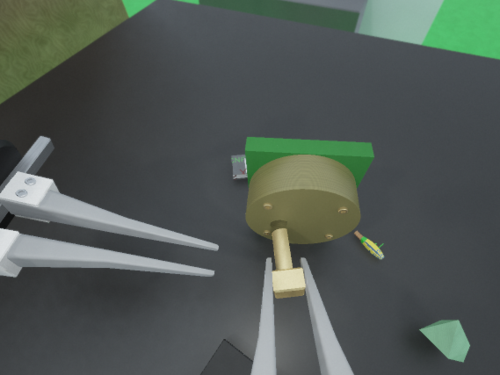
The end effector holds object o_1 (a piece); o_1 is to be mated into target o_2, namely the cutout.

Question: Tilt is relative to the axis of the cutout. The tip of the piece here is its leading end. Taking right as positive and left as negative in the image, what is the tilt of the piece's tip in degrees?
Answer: -9°
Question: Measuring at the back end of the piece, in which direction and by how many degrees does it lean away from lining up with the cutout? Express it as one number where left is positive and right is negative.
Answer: -9°
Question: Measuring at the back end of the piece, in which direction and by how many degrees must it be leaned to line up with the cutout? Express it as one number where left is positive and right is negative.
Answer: +9°
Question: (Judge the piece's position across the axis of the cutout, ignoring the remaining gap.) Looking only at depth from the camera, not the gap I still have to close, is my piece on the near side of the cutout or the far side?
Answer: It's on the far side.
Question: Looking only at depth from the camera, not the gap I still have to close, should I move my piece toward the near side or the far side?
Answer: Toward the near side.
